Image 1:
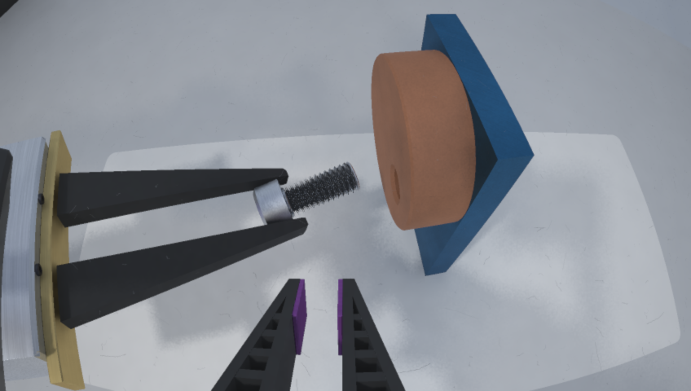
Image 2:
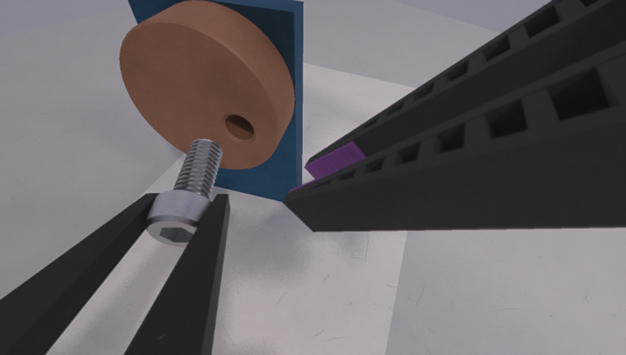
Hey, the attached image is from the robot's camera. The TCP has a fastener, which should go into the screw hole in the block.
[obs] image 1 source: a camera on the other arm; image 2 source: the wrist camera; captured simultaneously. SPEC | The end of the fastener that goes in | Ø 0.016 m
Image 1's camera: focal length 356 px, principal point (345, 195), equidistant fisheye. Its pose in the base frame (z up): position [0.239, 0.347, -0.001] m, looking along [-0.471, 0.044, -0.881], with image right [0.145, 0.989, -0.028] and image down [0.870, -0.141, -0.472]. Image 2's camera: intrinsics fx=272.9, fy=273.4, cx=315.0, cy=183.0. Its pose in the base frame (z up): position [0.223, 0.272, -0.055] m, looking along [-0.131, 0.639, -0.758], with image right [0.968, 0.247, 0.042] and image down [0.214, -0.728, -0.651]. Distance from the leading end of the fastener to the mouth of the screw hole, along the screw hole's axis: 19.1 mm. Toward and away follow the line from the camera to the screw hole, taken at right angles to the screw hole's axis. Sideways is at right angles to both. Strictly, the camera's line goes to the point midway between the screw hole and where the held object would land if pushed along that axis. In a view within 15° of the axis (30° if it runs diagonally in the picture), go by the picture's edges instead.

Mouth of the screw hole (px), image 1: (394, 184)
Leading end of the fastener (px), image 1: (353, 175)
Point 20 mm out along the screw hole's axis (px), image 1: (354, 190)
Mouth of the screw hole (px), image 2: (238, 129)
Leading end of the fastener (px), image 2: (207, 149)
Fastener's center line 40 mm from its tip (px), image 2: (184, 216)
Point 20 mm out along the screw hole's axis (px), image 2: (221, 153)
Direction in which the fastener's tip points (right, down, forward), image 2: [-0.01, -0.78, 0.63]
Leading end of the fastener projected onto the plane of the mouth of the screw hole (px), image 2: (224, 126)
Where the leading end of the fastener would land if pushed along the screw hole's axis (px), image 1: (391, 170)

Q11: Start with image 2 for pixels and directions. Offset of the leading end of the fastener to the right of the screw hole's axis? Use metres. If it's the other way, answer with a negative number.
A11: -0.007

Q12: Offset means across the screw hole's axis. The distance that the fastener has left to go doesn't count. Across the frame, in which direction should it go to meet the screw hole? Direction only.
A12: right

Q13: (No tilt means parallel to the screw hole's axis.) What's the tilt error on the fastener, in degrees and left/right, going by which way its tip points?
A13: 13° left

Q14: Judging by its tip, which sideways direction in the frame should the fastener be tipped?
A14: Right

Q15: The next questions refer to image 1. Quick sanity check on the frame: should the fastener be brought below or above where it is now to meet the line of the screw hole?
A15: Below

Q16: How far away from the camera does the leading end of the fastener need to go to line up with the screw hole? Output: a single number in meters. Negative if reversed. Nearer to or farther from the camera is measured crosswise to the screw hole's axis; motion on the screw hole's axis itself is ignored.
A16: -0.004

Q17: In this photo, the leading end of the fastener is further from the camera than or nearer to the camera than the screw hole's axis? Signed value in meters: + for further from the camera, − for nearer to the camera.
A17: 0.004
